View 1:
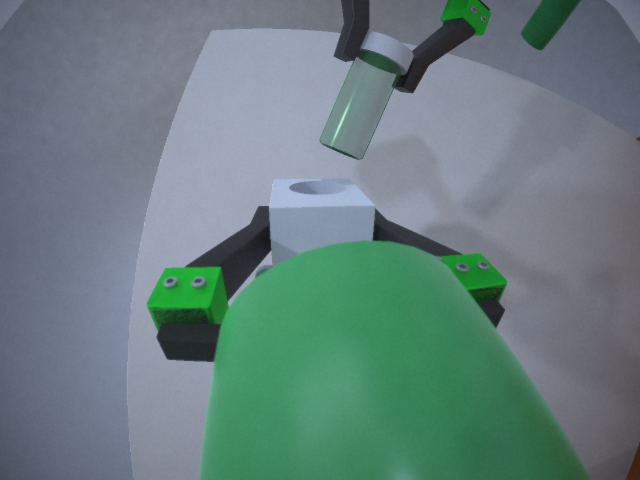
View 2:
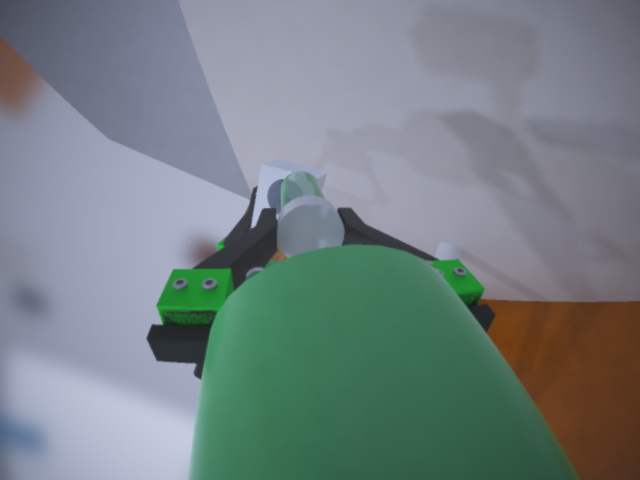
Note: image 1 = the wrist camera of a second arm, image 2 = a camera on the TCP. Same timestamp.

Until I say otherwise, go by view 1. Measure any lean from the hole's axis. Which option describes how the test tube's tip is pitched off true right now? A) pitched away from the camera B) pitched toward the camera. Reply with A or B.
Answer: B

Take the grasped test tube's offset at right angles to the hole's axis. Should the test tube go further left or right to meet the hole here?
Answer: left

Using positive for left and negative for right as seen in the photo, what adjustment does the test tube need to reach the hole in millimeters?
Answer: +10 mm

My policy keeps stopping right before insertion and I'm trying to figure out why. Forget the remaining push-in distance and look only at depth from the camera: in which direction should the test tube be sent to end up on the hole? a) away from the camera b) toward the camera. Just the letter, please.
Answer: b

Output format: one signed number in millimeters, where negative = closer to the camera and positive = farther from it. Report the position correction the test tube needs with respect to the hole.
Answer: -14

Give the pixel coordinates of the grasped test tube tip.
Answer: (340, 151)

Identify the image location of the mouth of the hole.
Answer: (317, 187)

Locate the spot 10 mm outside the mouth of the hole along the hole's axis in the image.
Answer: (317, 164)

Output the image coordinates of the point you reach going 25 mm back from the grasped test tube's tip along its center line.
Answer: (360, 103)

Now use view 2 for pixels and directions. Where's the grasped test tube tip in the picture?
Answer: (300, 189)

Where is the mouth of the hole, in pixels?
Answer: (285, 198)

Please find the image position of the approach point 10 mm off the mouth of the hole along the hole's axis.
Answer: (279, 201)

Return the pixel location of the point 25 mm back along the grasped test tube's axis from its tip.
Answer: (303, 205)

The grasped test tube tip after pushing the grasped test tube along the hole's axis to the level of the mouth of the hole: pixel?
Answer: (306, 185)

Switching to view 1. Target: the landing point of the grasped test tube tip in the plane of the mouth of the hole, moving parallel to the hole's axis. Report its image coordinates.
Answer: (339, 180)
